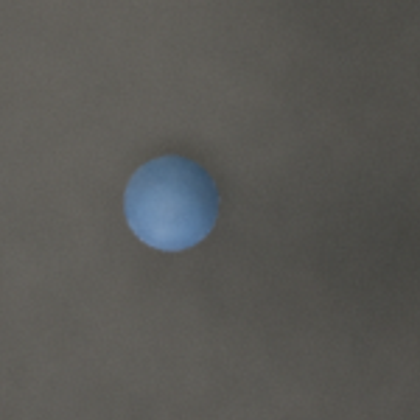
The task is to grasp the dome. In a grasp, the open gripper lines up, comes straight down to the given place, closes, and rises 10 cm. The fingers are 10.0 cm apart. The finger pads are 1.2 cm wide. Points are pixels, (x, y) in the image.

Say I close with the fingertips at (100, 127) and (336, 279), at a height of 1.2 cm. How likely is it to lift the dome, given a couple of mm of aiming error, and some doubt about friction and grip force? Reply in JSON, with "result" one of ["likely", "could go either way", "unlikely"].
{"result": "unlikely"}
